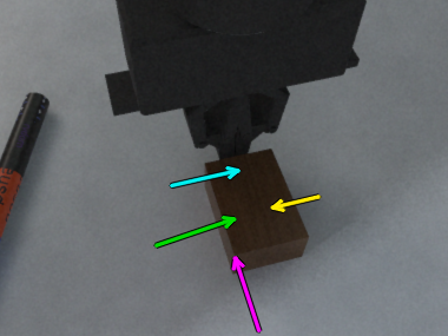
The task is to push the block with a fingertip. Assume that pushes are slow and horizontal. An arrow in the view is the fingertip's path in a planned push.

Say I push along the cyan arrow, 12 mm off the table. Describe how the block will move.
It slides, and turns clockwise by about 45° (seen from above).
